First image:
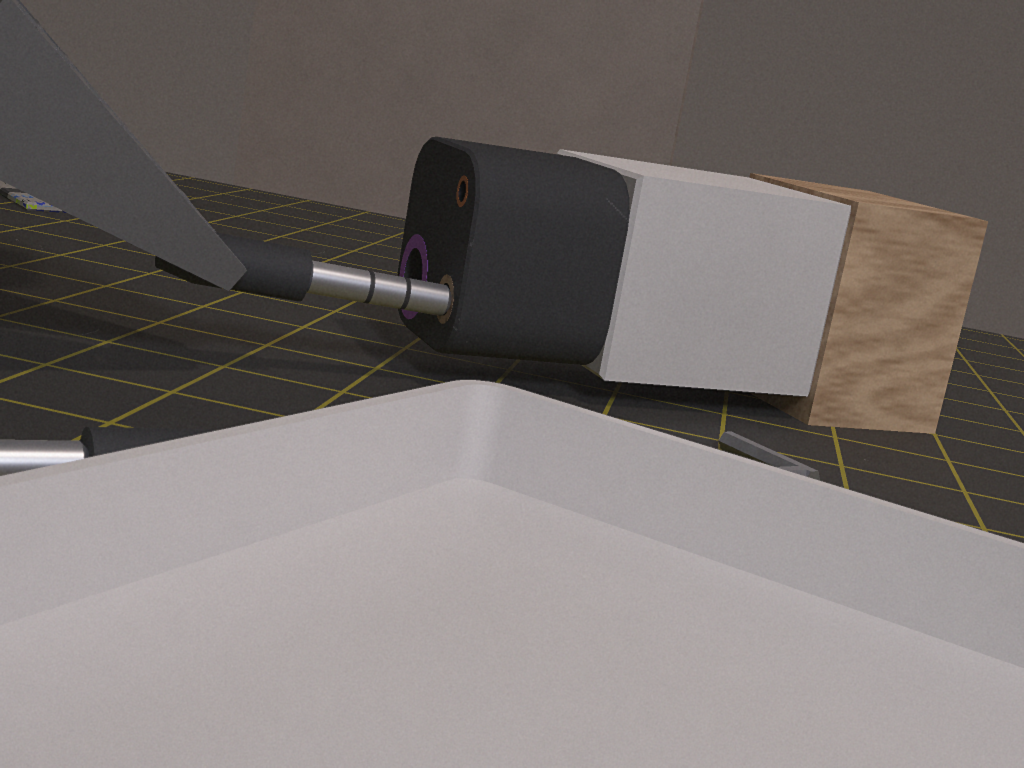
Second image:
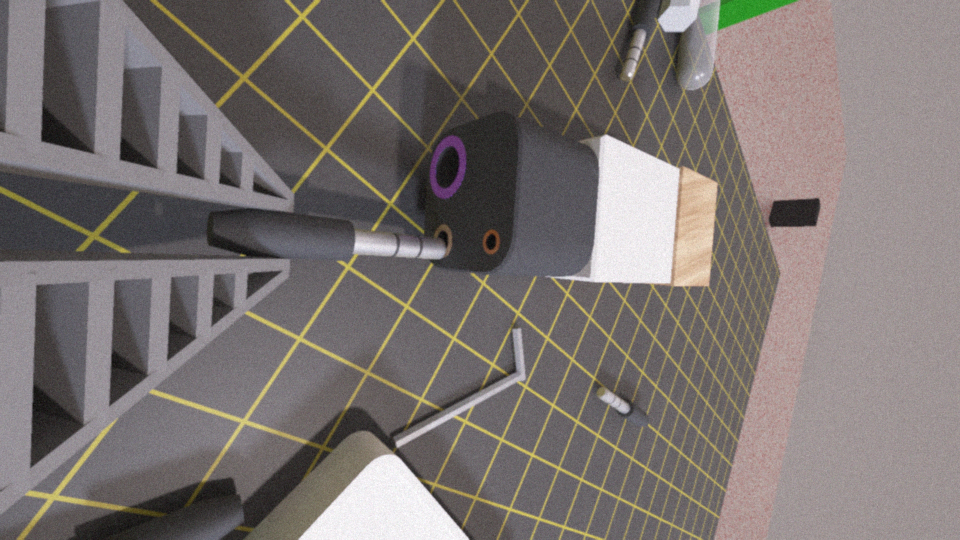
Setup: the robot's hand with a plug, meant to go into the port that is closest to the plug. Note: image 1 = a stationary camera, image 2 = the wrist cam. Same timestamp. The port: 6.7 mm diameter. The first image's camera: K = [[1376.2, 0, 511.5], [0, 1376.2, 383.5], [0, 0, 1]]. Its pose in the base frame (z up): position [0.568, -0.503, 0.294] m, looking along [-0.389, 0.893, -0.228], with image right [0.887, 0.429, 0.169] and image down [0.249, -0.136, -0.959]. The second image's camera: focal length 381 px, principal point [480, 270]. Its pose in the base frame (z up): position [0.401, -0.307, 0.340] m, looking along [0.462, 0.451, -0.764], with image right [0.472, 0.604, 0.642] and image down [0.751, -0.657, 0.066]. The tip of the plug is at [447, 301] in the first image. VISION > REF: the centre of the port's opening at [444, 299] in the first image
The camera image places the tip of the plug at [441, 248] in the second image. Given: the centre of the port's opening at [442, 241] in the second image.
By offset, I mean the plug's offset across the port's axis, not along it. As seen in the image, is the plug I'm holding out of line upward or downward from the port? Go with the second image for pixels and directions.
downward
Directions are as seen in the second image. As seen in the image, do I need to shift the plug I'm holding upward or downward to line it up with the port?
upward
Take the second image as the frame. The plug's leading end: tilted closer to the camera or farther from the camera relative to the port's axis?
Farther
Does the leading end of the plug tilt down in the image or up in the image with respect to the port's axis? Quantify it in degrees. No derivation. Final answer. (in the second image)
0 deg
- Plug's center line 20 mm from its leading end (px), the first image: [353, 284]
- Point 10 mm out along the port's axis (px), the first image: [398, 294]
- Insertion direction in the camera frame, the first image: [0.92, 0.07, 0.39]
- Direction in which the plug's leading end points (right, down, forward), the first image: [0.91, 0.14, 0.40]
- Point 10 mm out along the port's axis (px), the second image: [413, 238]
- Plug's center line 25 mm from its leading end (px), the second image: [364, 242]
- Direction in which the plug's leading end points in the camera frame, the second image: [0.71, 0.03, 0.70]
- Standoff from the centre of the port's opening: 0 mm
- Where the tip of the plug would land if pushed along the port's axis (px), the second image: [442, 249]
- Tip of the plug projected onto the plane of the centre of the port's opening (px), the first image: [448, 301]
